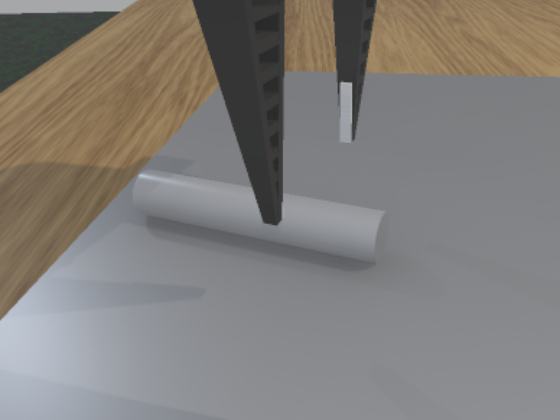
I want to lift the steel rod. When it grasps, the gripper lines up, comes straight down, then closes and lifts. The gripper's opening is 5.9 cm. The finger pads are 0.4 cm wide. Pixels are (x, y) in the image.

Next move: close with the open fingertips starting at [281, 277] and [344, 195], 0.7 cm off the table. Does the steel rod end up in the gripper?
Yes.
